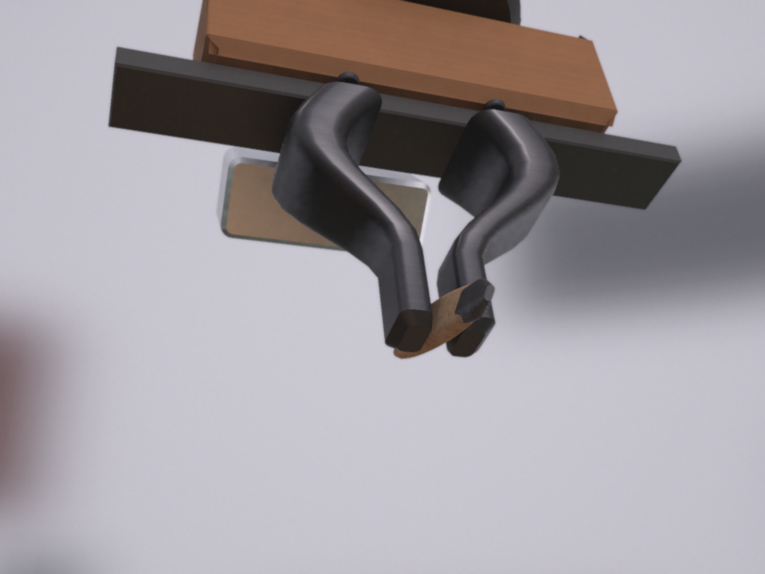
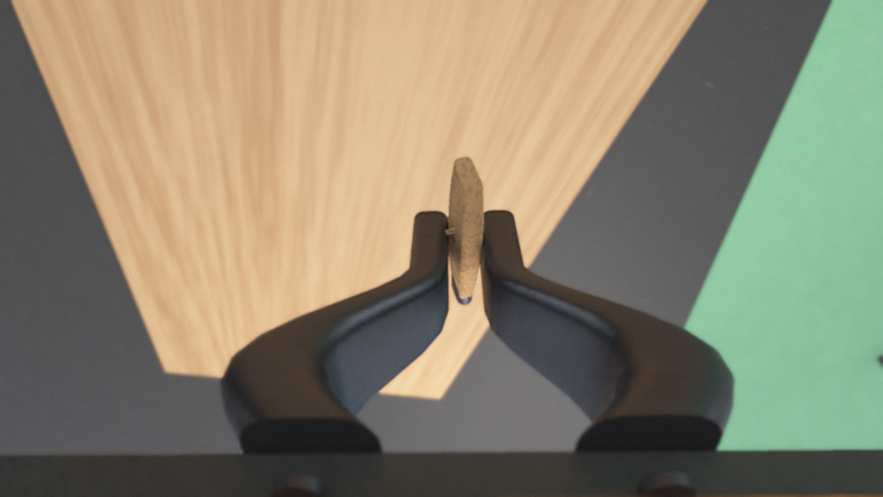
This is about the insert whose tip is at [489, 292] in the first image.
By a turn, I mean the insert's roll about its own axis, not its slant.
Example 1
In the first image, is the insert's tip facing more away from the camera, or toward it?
Toward

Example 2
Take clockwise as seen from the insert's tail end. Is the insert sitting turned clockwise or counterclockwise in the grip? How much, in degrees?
18° counterclockwise

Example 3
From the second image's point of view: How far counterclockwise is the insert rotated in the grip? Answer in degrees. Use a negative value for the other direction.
18

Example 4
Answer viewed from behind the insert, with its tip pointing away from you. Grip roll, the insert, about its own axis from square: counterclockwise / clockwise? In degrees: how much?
18° counterclockwise

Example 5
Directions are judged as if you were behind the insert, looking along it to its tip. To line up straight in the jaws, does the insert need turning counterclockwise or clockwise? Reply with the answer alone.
Clockwise
